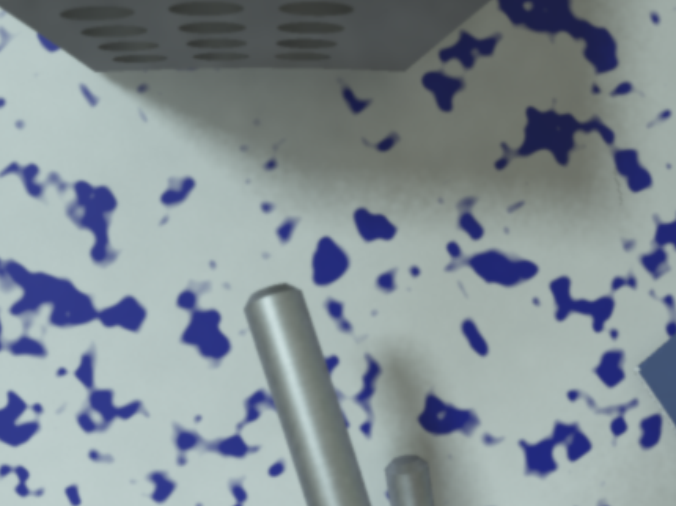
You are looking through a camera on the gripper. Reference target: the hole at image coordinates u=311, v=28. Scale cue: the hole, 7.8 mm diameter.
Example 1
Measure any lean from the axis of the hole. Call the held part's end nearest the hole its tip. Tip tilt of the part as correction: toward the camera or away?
As correction, the tip should be tilted 17° toward the camera.

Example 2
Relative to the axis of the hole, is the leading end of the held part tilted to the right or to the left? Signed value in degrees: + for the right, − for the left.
-19
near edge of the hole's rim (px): (311, 22)
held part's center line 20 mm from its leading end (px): (321, 448)

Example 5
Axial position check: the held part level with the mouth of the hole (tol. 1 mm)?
no
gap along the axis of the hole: 31.6 mm
